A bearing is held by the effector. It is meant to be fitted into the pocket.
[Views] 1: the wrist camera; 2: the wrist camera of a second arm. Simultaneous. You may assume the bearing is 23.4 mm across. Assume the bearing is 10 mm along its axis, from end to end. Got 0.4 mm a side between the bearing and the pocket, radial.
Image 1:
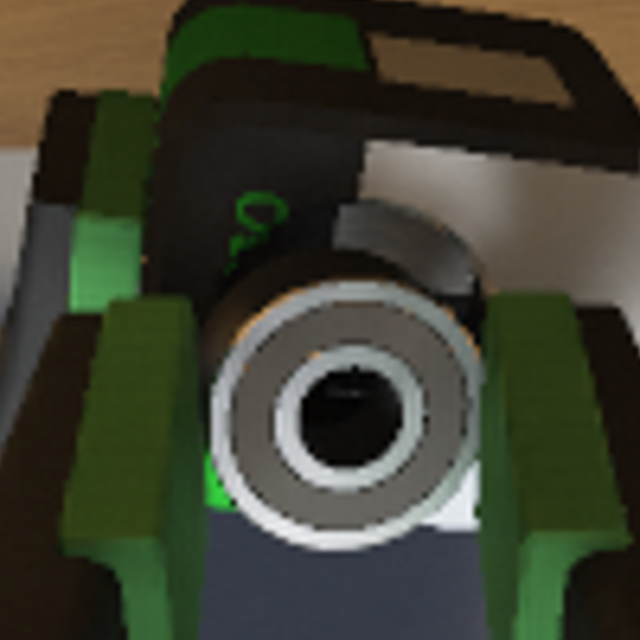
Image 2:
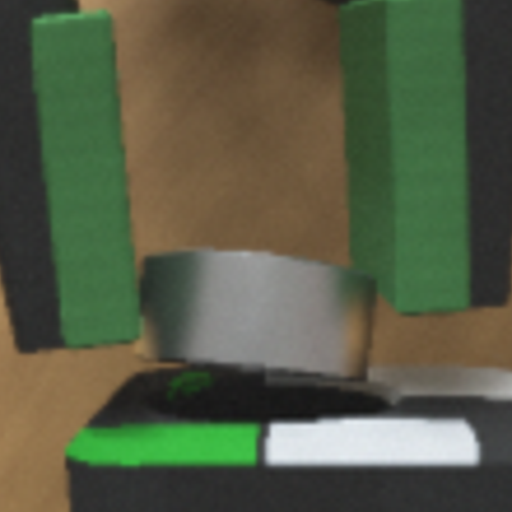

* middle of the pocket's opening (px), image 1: [352, 337]
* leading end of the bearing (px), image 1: [324, 378]
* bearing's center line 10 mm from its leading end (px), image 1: [350, 418]
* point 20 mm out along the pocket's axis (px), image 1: [373, 461]
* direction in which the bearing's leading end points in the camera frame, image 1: [-0.24, -0.32, 0.92]
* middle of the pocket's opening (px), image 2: [274, 396]
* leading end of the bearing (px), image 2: [249, 368]
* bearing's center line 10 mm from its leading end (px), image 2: [260, 269]
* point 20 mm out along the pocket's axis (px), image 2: [272, 200]
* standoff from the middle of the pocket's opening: 3.3 mm
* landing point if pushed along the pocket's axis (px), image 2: [250, 401]
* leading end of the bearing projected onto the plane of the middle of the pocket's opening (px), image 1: [322, 359]

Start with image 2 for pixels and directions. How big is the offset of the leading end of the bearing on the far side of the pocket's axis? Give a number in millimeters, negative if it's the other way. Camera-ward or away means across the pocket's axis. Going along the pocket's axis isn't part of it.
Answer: -2.4

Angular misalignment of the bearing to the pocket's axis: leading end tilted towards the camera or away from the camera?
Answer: towards

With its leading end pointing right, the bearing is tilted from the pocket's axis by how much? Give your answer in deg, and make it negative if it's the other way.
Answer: -7

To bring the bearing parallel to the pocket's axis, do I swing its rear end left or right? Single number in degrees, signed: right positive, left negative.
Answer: -7
